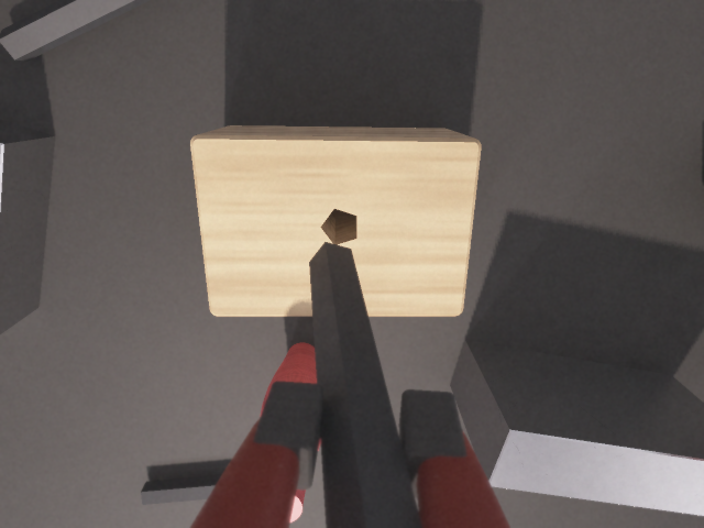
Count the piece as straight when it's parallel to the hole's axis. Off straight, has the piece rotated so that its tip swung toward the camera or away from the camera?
Toward the camera

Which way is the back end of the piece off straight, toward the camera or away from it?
Away from the camera, by 7°.

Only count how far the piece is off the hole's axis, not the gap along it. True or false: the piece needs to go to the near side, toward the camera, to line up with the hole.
False

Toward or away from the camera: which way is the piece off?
Toward the camera

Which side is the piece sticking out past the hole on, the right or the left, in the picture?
left

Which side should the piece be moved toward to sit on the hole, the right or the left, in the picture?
right

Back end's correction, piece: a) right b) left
b

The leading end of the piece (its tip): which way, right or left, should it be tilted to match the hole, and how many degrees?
Right, 6°
